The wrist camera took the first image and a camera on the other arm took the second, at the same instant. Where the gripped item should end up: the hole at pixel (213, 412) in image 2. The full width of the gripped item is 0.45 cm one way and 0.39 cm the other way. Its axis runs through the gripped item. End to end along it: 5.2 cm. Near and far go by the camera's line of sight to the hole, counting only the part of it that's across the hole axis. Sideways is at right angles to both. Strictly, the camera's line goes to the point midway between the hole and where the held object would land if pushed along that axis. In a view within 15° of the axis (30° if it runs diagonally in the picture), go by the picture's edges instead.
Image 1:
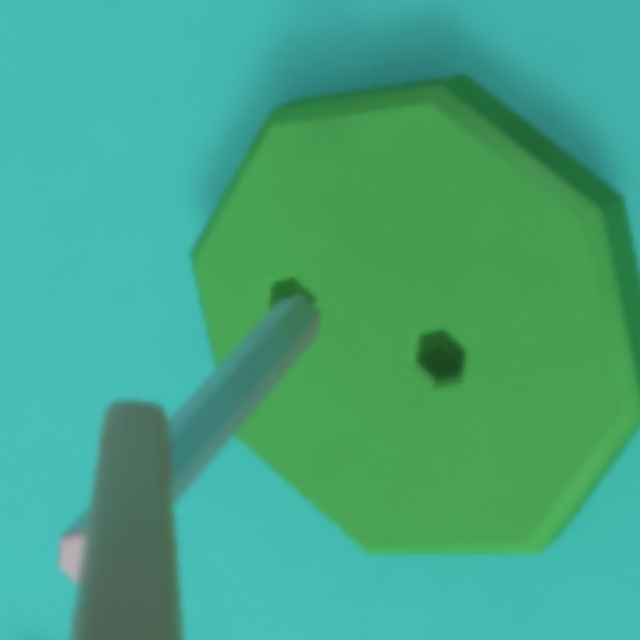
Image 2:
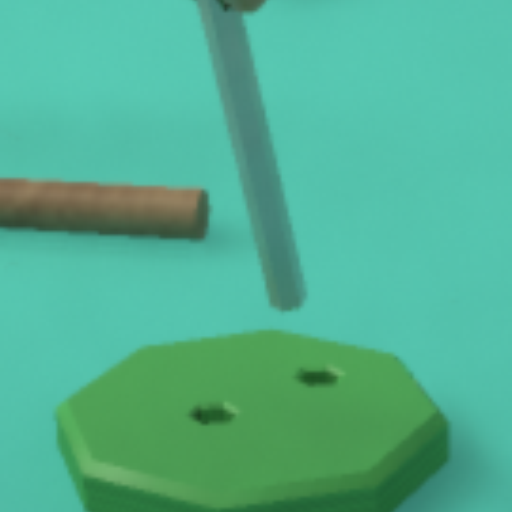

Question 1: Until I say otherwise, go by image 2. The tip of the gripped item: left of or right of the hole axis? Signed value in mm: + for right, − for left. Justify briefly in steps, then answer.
Leading end at (289, 302), hole at (213, 412)
Gap along the axis ≈ 14.3 mm
Pushed straight in, it lands at (292, 411)
Its miss has a component of 79.0 px right
Scale that way ≈ 8.35 px/mm
Offset = 79.0 / 8.35 = 9.5 mm
Answer: 9.5
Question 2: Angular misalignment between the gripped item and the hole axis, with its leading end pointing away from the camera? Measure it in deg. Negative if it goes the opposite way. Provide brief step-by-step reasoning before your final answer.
If it were straight, the gripped item would be seen about 67° from end-on
It's seen about 57° from end-on
Its back end leans 67 - 57 = 10° closer to the camera, so its leading end points farther from the camera
Answer: 10
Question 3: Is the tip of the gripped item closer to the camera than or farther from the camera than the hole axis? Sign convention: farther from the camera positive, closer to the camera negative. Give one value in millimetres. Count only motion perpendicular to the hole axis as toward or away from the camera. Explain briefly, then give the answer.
Image 2: leading end at (289, 302), hole at (213, 412)
Image 1: leading end at (299, 317), hole at (437, 357)
Let g be the gap along the axis, d the offset away from image 2's camera, and s the offset to the right in image 2
s ≈ 9.5 mm
In image 2 it looks 12.6 mm out along the axis: 0.9 g + 0.44 d - 0.01 s = 12.6
In image 1 it looks 8.2 mm out along the axis: 0.54 g + 0.84 d + 0.09 s = 8.2
Solving: g = 14.3 mm, d = -0.5 mm
Answer: -0.5
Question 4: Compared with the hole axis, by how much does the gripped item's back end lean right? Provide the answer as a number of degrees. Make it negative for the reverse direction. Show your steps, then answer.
Leading end at (289, 302)
30 mm back along its center line: (237, 81)
If it were straight, that would be at (282, 57)
The difference has a component of 46.1 px left
At about 9.0 px/mm, that's 46.1 / 9.0 = 5.1 mm
Its back end leans asin(5.1 / 30) = 10° that way, so its leading end points right
Answer: -10
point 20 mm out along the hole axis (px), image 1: (330, 426)
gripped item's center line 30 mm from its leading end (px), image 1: (188, 441)
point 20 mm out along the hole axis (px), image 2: (206, 259)
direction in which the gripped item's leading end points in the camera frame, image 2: [0.25, 0.80, 0.54]
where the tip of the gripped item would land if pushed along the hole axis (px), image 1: (376, 273)
